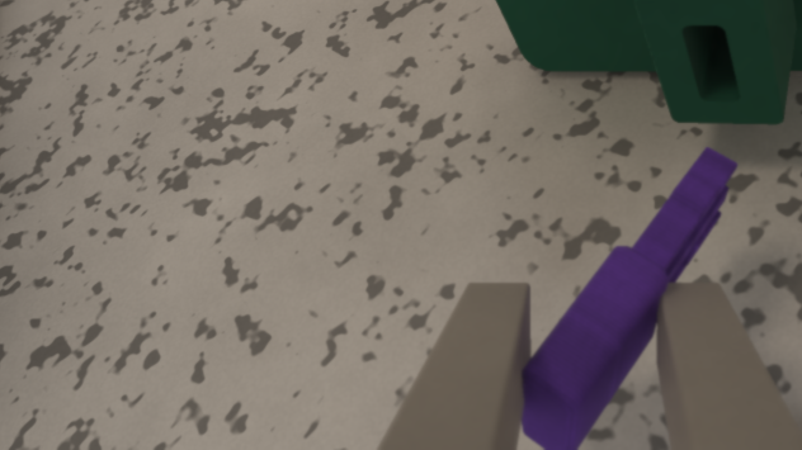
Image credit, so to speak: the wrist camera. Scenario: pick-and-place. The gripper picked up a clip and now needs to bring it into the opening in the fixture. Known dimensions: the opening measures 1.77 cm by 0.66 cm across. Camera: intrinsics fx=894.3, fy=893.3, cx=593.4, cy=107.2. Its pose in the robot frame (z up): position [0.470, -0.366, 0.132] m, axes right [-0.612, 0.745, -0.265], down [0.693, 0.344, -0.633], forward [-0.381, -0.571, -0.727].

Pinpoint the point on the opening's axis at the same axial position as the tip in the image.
[691, 163]

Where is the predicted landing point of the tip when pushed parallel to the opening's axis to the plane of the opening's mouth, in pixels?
[731, 85]

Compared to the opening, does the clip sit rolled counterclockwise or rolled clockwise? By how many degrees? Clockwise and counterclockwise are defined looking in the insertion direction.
Clockwise, 19°

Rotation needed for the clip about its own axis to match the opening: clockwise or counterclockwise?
Counterclockwise

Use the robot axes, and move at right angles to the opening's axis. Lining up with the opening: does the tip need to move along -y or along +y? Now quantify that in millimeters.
-y, 2 mm

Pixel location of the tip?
[713, 183]

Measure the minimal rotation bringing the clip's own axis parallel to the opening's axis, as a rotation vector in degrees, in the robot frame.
[-4, 7, 19]

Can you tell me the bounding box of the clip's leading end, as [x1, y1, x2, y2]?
[691, 146, 738, 218]

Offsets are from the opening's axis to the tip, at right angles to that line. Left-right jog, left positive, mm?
4 mm

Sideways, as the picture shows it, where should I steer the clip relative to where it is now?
Further left

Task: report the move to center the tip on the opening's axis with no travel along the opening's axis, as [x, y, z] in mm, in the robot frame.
[1.0, -2.1, 4.7]

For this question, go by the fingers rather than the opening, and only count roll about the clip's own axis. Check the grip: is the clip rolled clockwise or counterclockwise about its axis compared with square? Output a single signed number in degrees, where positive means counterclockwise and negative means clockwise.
-4

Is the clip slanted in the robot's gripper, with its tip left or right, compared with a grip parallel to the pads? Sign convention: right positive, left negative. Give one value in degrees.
34

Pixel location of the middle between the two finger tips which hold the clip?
[593, 325]

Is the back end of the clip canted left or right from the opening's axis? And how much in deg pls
Left, 20°

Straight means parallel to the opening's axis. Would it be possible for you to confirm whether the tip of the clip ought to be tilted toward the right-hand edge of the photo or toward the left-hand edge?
It ought to be tilted toward the left-hand edge.

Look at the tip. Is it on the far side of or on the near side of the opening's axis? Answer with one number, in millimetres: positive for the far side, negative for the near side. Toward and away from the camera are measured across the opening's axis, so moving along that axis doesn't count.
4

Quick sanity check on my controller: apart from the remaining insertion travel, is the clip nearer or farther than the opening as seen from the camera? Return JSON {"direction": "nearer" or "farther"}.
{"direction": "farther"}

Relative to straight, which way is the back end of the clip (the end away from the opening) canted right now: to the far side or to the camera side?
Camera side

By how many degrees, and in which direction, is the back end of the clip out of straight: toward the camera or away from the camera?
3°, toward the camera

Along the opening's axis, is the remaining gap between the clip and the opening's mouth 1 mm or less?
No

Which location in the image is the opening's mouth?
[712, 65]

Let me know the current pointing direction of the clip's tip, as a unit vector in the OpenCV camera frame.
[0.55, -0.63, 0.54]

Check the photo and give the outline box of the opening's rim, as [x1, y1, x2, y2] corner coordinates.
[682, 25, 739, 101]

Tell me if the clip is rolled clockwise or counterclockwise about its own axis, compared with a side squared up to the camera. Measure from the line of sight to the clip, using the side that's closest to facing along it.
Counterclockwise
